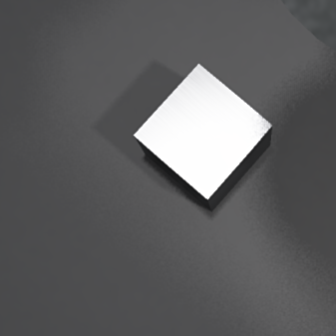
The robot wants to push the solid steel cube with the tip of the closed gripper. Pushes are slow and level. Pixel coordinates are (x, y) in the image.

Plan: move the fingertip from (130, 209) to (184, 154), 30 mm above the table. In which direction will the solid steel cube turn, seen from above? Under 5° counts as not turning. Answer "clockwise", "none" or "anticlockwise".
none
